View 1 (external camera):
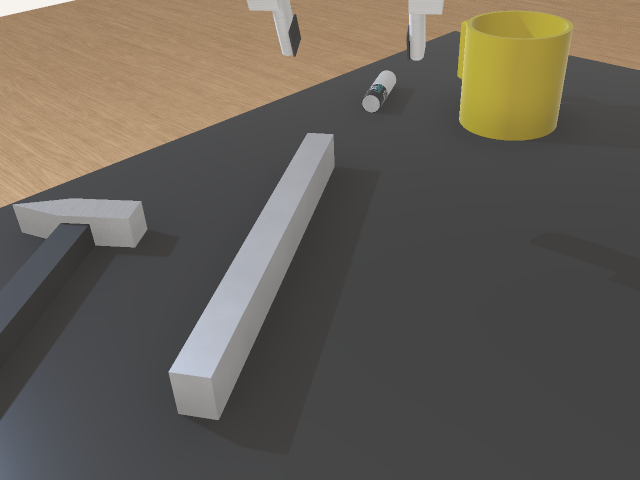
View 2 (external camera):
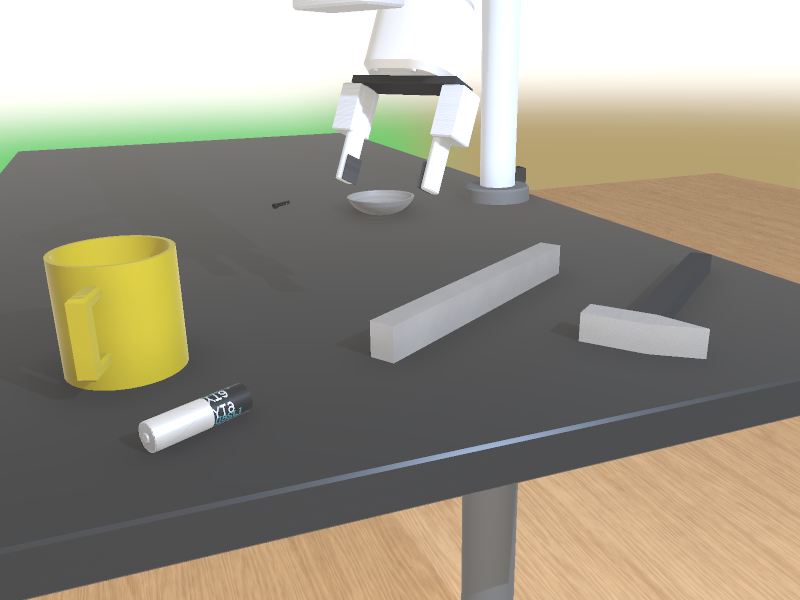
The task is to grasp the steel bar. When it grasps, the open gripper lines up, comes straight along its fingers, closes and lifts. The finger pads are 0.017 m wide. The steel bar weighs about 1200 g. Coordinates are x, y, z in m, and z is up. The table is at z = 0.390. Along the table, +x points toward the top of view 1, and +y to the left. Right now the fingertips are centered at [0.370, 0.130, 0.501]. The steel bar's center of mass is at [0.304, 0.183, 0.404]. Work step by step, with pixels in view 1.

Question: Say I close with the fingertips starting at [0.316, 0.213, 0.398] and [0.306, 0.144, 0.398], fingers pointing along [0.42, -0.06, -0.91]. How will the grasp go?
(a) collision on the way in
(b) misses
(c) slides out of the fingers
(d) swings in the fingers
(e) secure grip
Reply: Open fingertips: [228, 240] and [336, 245]
Their height above the table: 0.008 m
Way in: clear.
The fingers overlap it by 0.025 m from their tips.
Width at the pads: 0.021 m
Once gripped, the pads press on it about 5° from head-on.
Weight: about 1200 g
Center of mass: [274, 241]
The pads can hold that.
Answer: e
